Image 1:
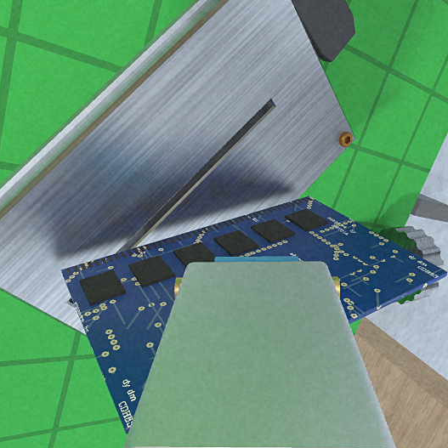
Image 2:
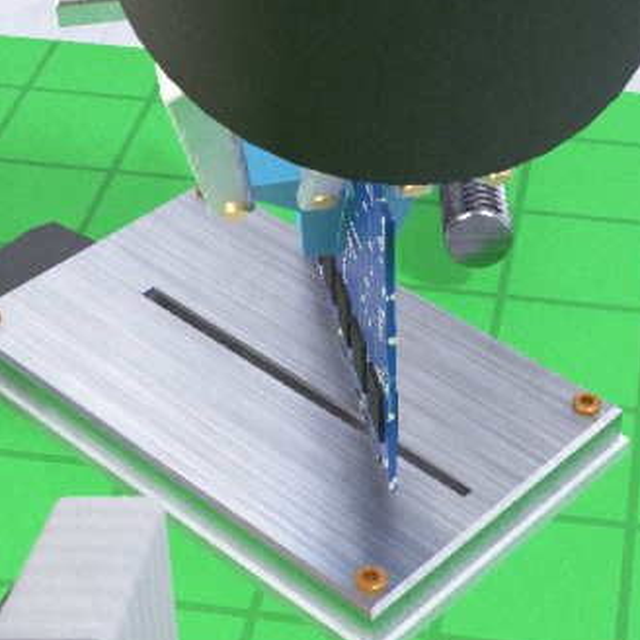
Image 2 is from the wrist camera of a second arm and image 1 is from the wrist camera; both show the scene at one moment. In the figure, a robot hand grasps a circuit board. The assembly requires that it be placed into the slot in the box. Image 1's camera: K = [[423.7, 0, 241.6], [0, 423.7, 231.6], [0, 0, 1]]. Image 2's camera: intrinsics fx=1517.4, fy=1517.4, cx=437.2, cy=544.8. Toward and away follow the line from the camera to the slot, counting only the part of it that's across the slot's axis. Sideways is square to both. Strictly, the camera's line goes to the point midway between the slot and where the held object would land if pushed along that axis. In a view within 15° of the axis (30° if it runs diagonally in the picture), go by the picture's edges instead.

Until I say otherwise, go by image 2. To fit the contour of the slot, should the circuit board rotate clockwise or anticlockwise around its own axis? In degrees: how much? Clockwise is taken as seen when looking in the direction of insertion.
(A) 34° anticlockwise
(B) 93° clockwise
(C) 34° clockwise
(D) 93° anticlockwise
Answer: A
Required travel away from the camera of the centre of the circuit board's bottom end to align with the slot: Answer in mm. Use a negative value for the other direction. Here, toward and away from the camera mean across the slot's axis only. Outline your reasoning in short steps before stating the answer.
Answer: Image 2: leading end at (342, 340), slot at (298, 384)
Image 1: leading end at (201, 229), slot at (175, 200)
Let g be the gap along the axis, d the offset away from image 2's camera, and s the offset to the right in image 2
s ≈ 9.7 mm
In image 2 it looks 8.6 mm out along the axis: 0.75 g + 0.66 d - 0.01 s = 8.6
In image 1 it looks 1.1 mm across the axis (down is positive): -0.69 d + 0.73 s = 1.1
Solving: g = 4.0 mm, d = 8.7 mm
Final answer: -8.7
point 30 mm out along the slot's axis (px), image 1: (218, 239)
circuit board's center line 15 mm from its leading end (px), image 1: (223, 248)
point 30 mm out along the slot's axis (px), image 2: (289, 266)
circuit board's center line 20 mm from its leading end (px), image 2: (339, 262)
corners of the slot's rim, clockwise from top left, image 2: (149, 297), (158, 291), (466, 484), (458, 490)
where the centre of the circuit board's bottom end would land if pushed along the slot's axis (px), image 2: (343, 355)
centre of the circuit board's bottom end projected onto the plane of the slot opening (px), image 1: (196, 224)
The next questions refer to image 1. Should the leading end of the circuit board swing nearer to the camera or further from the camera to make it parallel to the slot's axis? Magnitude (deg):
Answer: 0°
